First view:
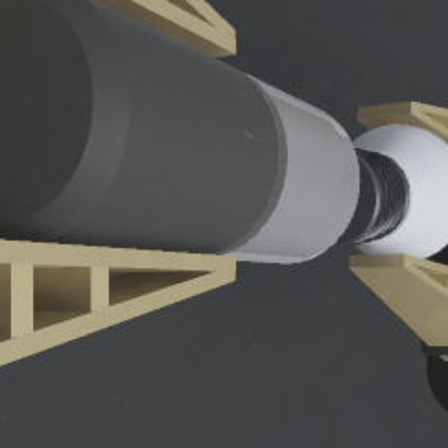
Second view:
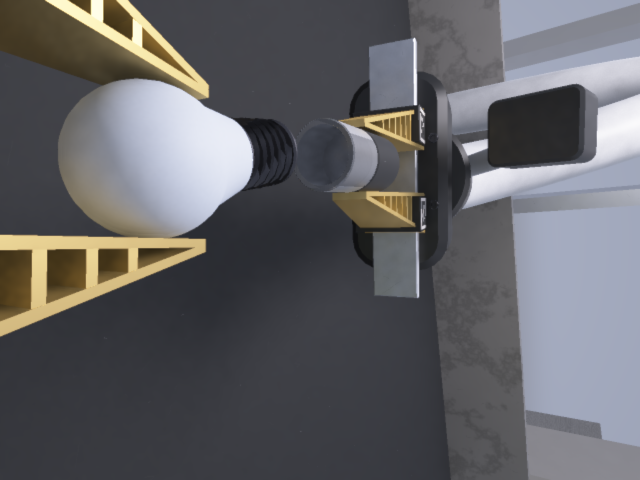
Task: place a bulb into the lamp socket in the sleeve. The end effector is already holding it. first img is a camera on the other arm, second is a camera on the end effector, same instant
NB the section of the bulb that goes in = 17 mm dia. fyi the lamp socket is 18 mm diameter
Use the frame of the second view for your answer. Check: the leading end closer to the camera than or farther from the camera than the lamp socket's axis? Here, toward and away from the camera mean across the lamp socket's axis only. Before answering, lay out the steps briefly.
The second view: leading end at [273, 152], lamp socket at [321, 155]
The first view: leading end at [331, 197], lamp socket at [289, 183]
Let g be the gap along the axis, d the offset away from the second view's camera, and s the offset downward in the second view
s ≈ 1.5 mm
In the second view it looks 12.5 mm out along the axis: 0.5 g + 0.87 d - 0.01 s = 12.5
In the first view it looks 7.0 mm out along the axis: 0.53 g - 0.74 d - 0.41 s = 7.0
Solving: g = 19.1 mm, d = 3.4 mm
=> Farther

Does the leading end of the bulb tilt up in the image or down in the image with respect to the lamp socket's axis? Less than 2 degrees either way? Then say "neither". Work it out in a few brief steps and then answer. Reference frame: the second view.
Leading end at [273, 152]
30 mm back along its center line: [175, 160]
If it were straight, that would be at [180, 137]
The difference has a component of 24.1 px down in the image
At about 5.21 px/mm, that's 24.1 / 5.21 = 4.6 mm
Its rear end leans asin(4.6 / 30) = 9° that way, so its leading end points up in the image
=> Up

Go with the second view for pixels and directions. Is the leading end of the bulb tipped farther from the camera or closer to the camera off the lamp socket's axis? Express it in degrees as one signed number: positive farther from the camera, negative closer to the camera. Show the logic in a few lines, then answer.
Leading end at [273, 152]
30 mm back along its center line: [175, 160]
If it were straight, that would be at [180, 137]
The difference has a component of 4.3 px farther from the camera
At about 3.58 px/mm, that's 4.3 / 3.58 = 1.2 mm
Its rear end leans asin(1.2 / 30) = 2° that way, so its leading end points closer to the camera
=> -2

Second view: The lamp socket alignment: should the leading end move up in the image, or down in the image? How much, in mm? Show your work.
Leading end at [273, 152], lamp socket at [321, 155]
Gap along the axis ≈ 19.0 mm
Pushed straight in, it lands at [310, 158]
Its miss has a component of 5.0 px down in the image
Scale that way ≈ 3.4 px/mm
Offset = 5.0 / 3.4 = 1.5 mm
=> 1.5 mm up
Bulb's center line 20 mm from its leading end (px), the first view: [374, 195]
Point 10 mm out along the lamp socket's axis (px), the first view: [324, 193]
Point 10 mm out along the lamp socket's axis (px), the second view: [303, 151]
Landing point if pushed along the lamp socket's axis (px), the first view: [265, 180]
